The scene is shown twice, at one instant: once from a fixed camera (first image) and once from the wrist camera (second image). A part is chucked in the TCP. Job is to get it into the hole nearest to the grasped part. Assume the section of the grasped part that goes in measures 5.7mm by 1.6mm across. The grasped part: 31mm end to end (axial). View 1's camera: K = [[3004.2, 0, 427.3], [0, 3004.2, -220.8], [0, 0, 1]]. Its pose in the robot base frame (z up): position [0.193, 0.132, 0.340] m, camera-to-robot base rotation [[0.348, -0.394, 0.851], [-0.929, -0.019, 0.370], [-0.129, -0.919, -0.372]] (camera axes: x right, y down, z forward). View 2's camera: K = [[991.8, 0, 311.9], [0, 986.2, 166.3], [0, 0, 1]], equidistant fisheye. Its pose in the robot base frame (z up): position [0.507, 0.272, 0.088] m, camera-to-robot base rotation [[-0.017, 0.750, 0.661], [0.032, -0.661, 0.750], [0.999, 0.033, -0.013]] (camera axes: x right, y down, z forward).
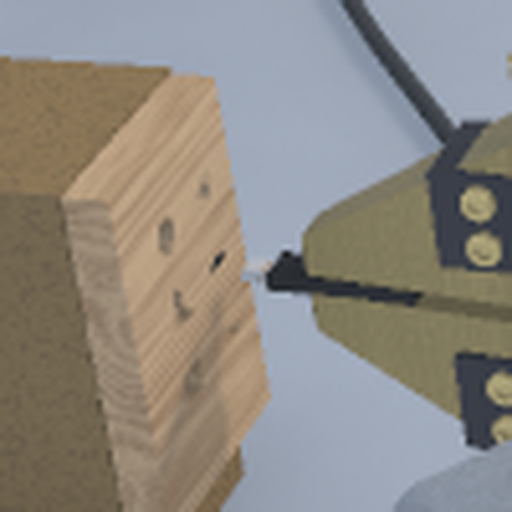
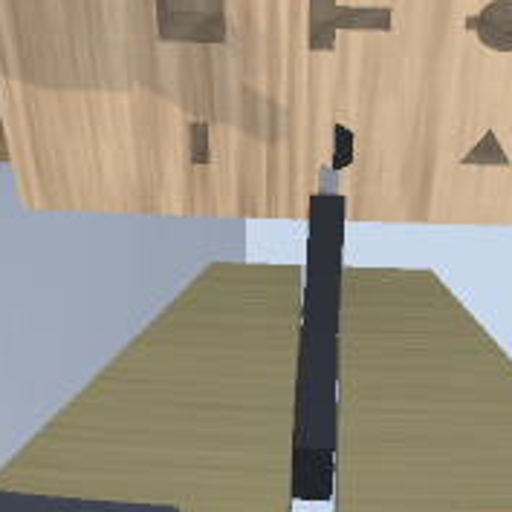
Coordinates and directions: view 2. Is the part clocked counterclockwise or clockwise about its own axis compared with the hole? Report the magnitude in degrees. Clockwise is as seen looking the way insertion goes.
0 degrees
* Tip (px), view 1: (247, 268)
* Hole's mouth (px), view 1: (217, 260)
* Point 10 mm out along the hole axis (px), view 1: (273, 265)
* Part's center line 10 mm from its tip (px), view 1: (303, 274)
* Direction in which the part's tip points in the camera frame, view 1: [-0.93, -0.04, 0.36]
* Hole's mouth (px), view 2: (343, 148)
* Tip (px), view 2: (329, 186)
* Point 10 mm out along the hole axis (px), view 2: (342, 221)
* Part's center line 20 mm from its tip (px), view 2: (318, 359)
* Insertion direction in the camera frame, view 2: [0.03, -0.66, 0.75]
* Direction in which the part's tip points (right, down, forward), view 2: [0.05, -0.66, 0.75]
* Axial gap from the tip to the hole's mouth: 4.9 mm
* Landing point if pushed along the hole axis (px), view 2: (330, 151)
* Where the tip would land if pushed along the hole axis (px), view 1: (220, 265)
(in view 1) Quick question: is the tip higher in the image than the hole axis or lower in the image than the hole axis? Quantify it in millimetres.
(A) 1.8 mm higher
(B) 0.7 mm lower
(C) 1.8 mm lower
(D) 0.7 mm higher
B
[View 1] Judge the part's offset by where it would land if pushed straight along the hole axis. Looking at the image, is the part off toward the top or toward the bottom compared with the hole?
It's off toward the bottom of the image.
